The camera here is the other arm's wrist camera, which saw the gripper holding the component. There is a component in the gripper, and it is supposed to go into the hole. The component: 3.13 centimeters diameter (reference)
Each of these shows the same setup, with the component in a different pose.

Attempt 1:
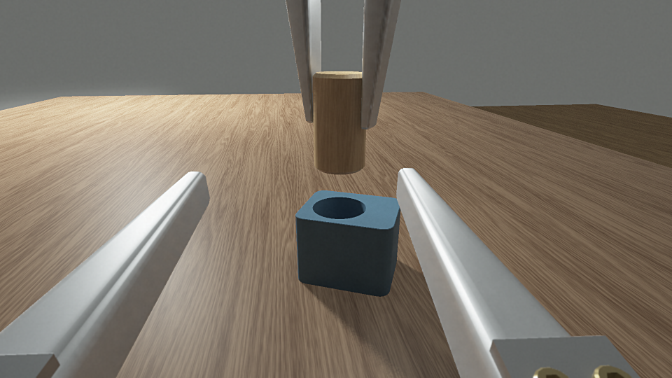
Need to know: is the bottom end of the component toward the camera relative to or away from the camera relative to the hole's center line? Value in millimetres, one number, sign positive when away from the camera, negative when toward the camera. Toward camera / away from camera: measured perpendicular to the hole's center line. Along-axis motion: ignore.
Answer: 0.0

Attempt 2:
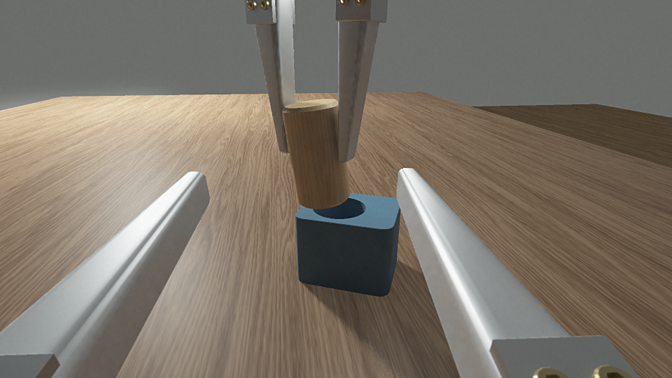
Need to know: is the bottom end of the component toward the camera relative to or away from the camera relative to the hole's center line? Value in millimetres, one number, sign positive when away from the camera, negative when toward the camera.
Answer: -17.5

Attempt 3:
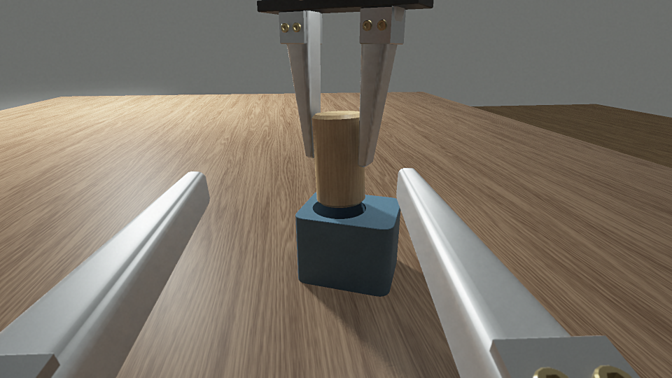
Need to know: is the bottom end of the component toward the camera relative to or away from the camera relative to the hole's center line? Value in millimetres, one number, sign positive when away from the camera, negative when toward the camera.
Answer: 2.4

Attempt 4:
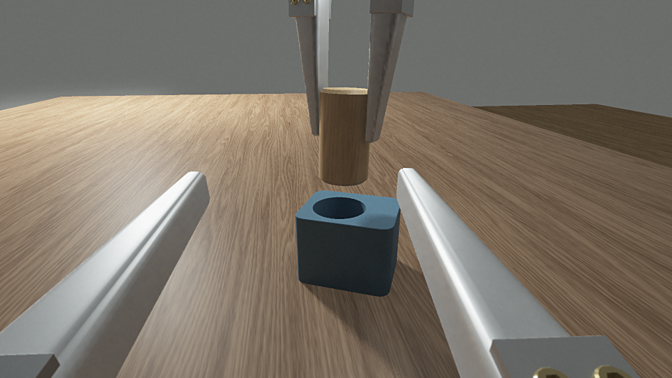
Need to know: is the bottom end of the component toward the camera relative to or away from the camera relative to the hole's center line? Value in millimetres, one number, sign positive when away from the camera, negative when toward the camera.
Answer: 4.3

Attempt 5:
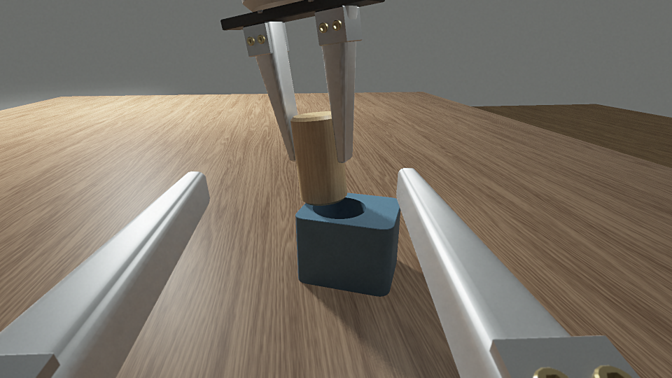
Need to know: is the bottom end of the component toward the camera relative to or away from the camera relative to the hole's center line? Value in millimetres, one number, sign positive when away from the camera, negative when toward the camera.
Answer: 11.0

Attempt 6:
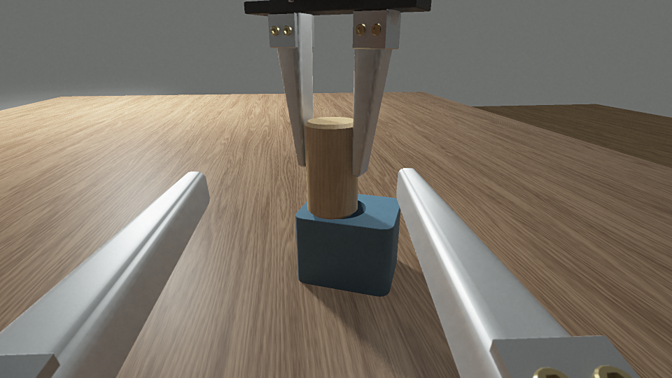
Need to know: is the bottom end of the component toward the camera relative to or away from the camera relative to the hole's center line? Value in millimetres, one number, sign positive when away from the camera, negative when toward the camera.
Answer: -7.5

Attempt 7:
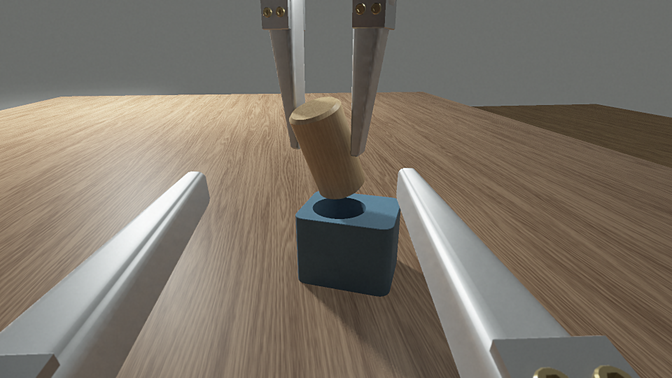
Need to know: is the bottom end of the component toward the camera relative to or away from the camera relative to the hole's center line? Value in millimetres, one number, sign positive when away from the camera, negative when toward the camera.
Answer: 5.9

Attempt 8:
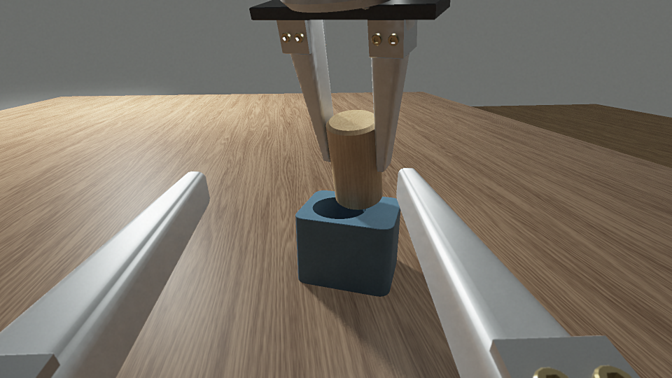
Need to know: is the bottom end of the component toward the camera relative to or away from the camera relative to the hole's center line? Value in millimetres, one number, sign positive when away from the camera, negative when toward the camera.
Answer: 9.1
